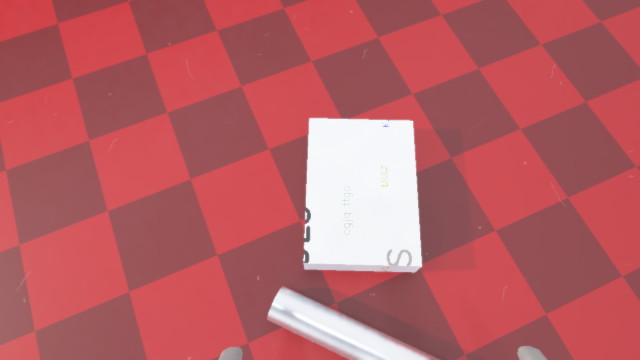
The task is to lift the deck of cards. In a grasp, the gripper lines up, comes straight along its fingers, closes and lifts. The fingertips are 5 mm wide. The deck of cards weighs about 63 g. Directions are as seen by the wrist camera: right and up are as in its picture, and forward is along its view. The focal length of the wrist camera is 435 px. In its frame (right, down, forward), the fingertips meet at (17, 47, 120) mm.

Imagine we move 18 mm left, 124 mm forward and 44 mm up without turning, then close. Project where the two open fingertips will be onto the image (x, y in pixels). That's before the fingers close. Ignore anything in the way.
(248, 186) and (384, 185)

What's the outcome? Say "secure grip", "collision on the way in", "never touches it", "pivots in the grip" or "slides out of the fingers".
collision on the way in
